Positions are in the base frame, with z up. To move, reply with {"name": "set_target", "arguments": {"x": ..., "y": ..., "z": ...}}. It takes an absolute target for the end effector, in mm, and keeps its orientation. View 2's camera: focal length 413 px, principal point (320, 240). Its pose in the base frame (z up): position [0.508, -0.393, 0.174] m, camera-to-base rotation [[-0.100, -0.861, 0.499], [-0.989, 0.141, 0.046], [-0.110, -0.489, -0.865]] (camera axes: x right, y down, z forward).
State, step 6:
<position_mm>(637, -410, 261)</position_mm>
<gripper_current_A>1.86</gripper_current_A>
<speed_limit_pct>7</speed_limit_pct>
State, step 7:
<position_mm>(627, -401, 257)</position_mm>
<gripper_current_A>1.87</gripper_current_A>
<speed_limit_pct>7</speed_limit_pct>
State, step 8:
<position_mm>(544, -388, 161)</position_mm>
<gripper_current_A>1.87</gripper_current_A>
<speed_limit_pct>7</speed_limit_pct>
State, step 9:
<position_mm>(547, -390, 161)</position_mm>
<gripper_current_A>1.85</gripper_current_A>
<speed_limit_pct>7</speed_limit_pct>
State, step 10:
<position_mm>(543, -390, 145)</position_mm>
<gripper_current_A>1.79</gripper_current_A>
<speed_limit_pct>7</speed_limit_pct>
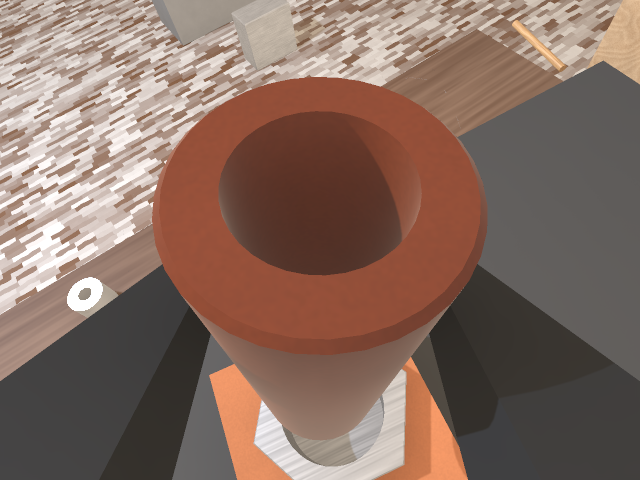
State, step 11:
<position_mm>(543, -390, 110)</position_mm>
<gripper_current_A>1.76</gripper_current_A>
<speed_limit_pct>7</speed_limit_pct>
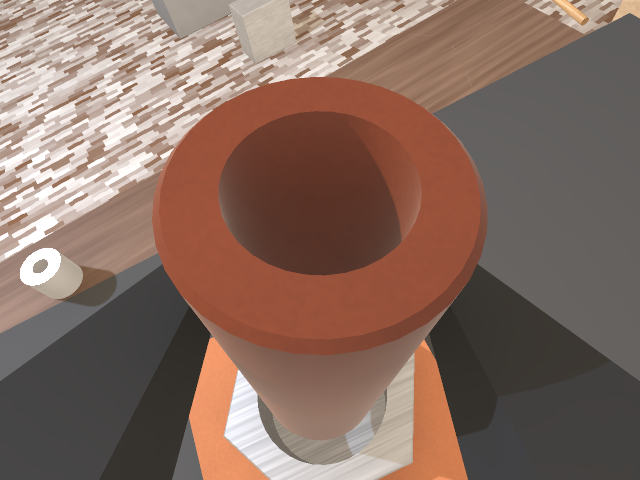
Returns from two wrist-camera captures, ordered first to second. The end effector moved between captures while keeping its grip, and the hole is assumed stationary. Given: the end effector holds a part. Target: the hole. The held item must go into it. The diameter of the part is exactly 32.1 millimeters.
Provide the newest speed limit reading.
7%
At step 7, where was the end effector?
(627, -401, 257)
